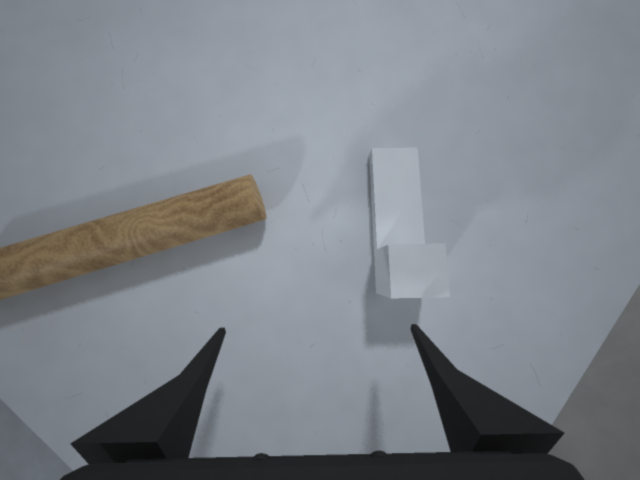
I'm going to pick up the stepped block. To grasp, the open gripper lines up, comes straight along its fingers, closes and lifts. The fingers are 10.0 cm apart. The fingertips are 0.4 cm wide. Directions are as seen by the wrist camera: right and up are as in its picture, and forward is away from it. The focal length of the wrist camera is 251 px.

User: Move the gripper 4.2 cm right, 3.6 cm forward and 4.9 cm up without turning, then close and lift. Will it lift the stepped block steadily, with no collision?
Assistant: Yes.
